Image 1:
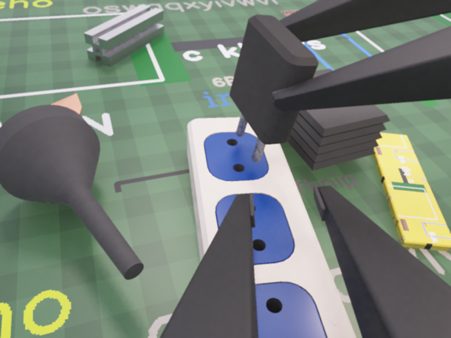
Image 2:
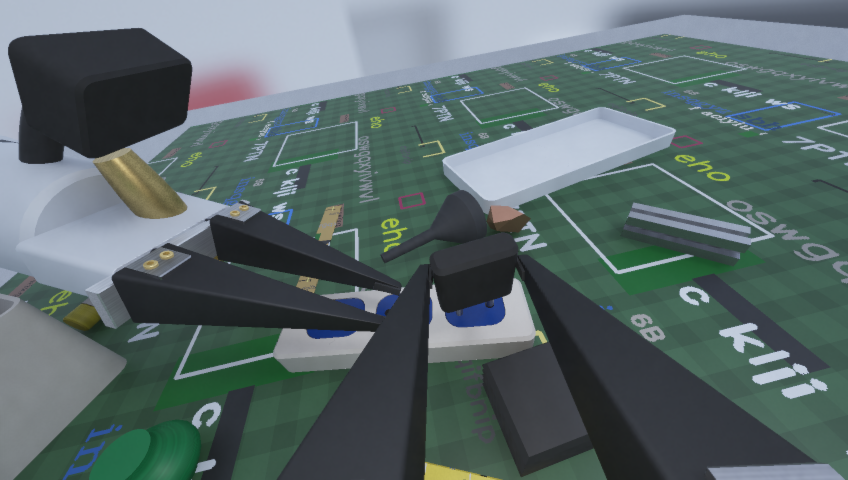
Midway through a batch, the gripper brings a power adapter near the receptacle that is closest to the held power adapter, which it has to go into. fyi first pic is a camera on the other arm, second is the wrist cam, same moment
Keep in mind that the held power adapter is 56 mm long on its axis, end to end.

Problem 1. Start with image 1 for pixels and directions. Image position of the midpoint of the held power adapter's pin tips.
(247, 146)
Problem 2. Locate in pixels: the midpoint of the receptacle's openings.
(235, 154)
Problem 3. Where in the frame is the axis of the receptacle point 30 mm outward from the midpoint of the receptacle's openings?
(241, 101)
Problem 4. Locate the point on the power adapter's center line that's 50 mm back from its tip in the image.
(278, 49)
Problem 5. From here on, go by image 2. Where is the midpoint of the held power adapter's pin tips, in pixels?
(474, 308)
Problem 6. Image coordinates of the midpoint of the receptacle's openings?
(473, 305)
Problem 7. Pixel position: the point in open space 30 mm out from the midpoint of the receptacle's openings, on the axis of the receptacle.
(472, 273)
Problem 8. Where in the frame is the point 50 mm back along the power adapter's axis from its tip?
(473, 258)
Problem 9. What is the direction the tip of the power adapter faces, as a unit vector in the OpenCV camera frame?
[0.13, 0.63, 0.77]
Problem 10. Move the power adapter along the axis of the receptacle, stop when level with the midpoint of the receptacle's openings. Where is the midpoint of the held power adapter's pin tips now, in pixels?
(474, 312)
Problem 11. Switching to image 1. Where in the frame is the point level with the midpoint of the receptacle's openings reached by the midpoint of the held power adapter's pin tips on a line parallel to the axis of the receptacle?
(246, 154)
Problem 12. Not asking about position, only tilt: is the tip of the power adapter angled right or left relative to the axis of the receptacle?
left
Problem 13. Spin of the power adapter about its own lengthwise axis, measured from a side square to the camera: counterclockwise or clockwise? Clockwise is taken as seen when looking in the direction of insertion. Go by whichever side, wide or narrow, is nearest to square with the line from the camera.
counterclockwise
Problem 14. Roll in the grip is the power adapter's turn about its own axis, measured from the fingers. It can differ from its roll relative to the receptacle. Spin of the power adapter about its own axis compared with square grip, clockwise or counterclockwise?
counterclockwise
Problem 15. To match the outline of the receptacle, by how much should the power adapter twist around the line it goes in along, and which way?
Clockwise, 13°.
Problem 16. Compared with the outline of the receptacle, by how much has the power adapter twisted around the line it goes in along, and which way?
Anticlockwise, 13°.
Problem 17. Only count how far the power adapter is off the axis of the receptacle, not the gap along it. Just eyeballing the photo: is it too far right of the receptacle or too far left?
It's too far right.
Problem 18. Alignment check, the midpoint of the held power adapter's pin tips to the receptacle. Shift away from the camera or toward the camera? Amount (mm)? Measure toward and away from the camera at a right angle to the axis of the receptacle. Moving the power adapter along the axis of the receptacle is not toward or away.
toward, 1 mm
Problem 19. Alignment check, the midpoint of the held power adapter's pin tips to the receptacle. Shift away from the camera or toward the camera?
toward
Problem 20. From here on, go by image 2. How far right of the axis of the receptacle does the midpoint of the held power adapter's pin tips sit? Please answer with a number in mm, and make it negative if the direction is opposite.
0
